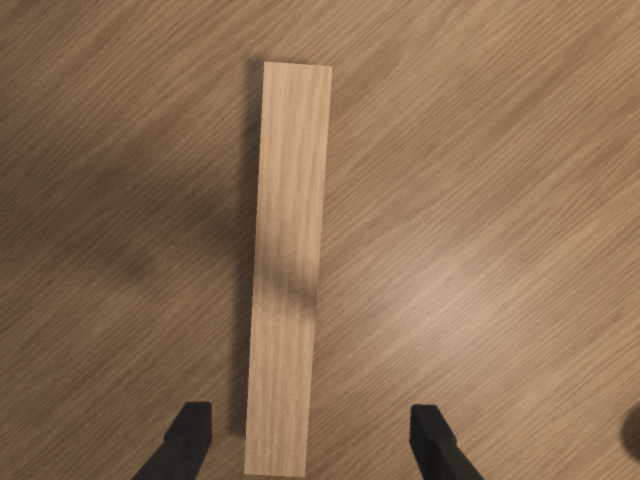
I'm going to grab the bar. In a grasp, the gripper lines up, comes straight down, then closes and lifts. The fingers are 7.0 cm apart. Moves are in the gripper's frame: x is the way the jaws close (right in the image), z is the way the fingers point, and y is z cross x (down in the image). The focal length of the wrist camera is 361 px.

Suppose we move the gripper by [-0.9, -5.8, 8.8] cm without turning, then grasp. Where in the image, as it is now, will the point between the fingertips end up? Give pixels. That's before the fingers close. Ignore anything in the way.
[299, 236]

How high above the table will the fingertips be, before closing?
1.8 cm

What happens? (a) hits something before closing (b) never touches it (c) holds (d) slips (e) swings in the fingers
c
